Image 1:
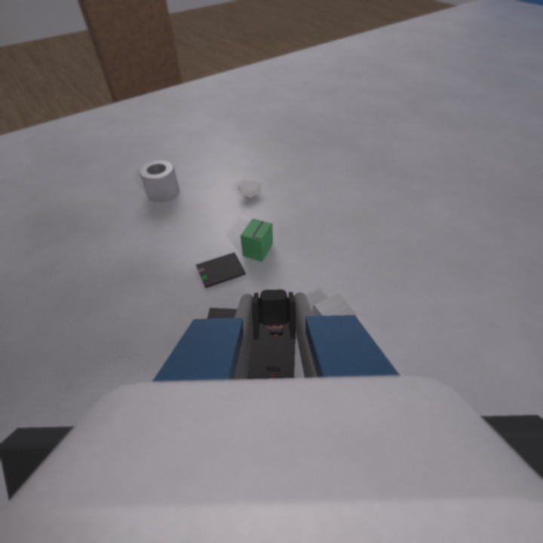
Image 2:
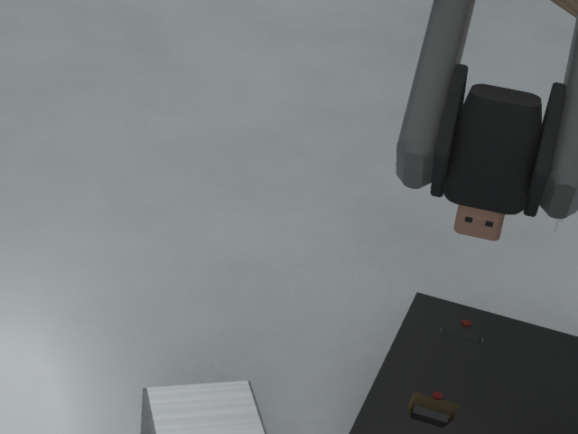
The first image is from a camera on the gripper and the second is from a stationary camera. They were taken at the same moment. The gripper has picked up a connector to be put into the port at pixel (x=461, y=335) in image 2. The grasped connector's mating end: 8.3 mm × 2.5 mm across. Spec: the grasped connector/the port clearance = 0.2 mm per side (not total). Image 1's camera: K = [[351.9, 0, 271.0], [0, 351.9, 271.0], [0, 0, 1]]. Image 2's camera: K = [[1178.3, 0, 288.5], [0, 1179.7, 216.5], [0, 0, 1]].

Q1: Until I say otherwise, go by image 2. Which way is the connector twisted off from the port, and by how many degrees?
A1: Counterclockwise, 5°
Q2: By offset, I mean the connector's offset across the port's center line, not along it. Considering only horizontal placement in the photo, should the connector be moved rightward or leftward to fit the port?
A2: It should be moved rightward.
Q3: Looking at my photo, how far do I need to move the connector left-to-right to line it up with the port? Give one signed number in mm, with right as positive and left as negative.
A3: +1 mm
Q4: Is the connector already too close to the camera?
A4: Yes
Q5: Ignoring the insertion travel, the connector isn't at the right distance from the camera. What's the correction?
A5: Move it farther from the camera.
